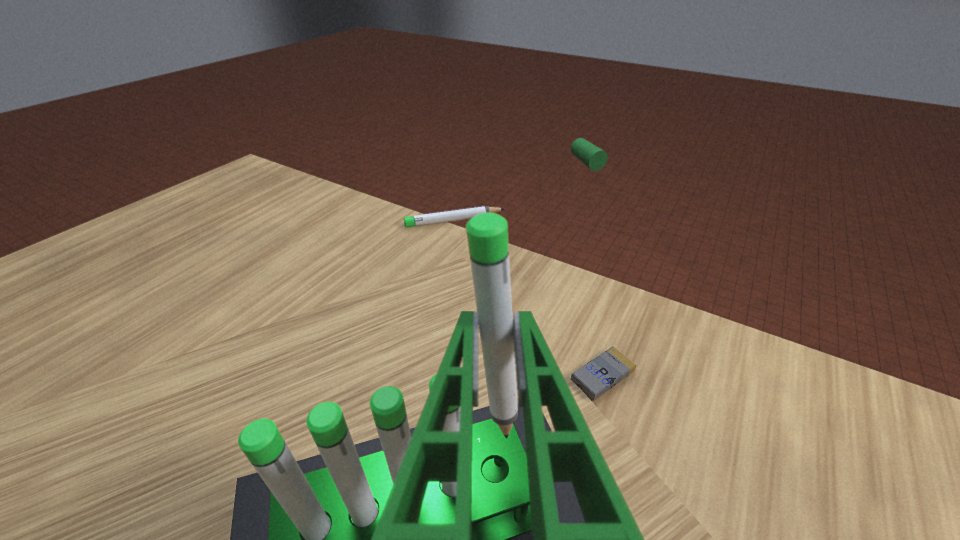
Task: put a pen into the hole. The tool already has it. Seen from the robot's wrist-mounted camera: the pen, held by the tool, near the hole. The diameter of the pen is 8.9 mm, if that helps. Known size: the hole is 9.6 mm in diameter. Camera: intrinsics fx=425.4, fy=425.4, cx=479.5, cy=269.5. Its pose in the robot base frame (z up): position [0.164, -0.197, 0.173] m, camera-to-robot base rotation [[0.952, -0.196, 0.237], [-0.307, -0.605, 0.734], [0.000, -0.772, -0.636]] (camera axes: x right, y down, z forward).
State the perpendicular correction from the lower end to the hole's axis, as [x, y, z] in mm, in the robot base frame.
[-3.7, 0.3, 0.0]

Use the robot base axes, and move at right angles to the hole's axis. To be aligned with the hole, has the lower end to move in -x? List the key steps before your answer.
Move right ≈ -3.5 mm, along [0.92, -0.40, 0.00]
Move away from the camera ≈ -1.2 mm, along [0.40, 0.92, 0.00]
x: -3.5 × 0.92 + -1.2 × 0.4 = -3.7 mm
So: Yes

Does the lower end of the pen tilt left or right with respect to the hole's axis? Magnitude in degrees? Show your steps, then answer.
Lower end at (506,437)
50 mm back along its center line: (497,340)
If it were straight, that would be at (513,340)
The difference has a component of 16.4 px left
At about 3.71 px/mm, that's 16.4 / 3.71 = 4.4 mm
Its upper end leans asin(4.4 / 50) = 5° that way, so its lower end points right
So: 5° right

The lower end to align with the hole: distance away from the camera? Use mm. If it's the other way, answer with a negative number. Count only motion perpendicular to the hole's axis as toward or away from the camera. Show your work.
Lower end at (506,437), hole at (494,468)
Gap along the axis ≈ 21.0 mm
Pushed straight in, it lands at (504,466)
Its miss has a component of 3.2 px away from the camera
Scale that way ≈ 2.64 px/mm
Offset = 3.2 / 2.64 = 1.2 mm
So: -1.2

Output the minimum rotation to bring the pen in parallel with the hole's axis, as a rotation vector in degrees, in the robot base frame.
[2, 5, 0]

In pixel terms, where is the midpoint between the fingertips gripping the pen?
(495,320)

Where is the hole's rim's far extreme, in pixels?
(495,456)

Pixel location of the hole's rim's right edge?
(507,469)

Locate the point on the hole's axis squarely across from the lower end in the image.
(496,439)

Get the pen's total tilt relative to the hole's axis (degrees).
5
